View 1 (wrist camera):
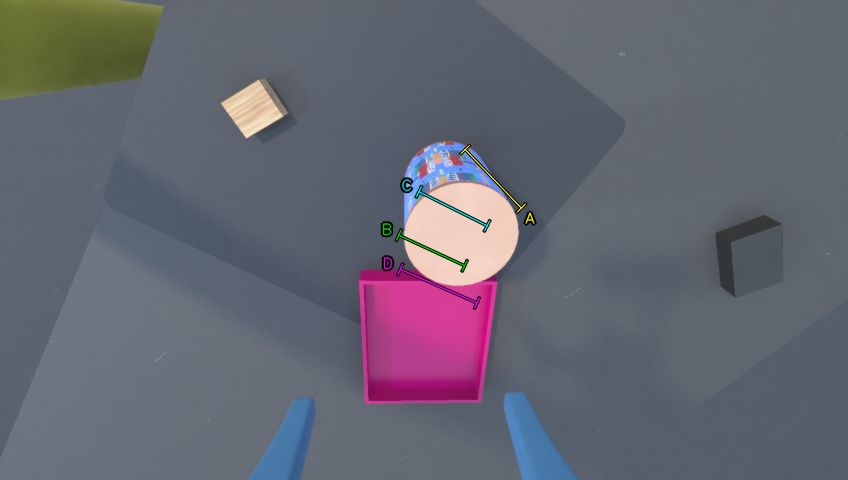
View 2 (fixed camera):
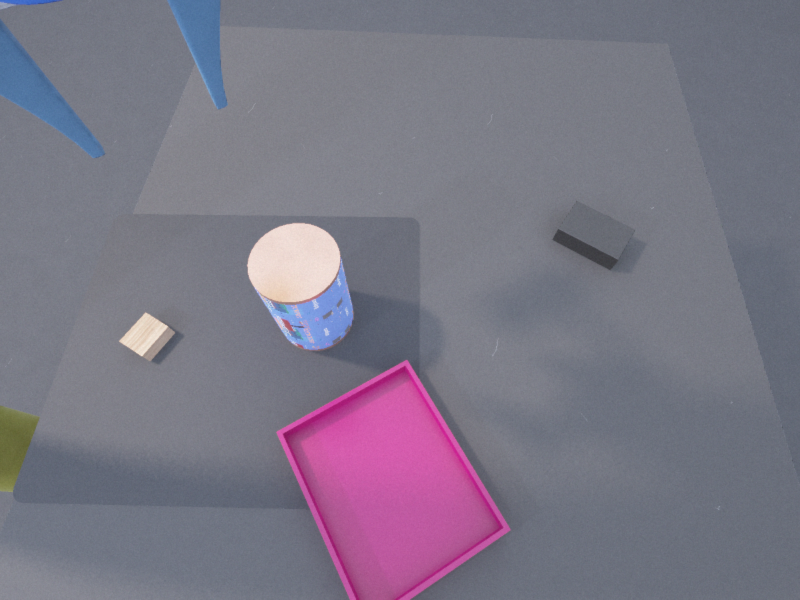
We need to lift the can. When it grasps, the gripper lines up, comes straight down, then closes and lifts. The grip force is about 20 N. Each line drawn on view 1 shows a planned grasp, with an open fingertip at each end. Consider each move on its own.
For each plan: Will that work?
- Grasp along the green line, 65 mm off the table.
No.
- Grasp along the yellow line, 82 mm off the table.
No.
